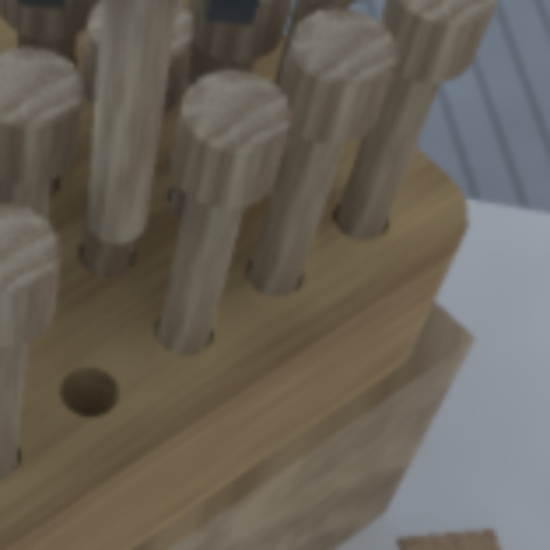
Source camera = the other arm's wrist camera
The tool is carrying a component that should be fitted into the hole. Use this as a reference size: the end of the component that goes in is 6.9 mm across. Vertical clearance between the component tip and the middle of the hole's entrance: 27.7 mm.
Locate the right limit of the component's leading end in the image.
(146,220)

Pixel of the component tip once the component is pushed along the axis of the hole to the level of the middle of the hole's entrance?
(95,355)

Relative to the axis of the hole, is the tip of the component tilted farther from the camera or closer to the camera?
farther

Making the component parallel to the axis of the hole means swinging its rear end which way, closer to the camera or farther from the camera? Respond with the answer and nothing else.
farther

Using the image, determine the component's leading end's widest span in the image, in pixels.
59 px

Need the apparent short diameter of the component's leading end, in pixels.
53 px

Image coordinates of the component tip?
(117,217)

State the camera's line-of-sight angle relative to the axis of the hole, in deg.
35 deg

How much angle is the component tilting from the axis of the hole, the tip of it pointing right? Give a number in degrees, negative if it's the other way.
1

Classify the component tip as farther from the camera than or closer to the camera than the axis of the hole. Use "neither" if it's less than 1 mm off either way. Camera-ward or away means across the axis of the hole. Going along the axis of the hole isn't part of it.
farther

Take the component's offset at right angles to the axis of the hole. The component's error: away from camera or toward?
Away from the camera.

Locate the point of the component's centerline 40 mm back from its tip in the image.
(138,12)

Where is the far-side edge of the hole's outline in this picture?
(93,367)
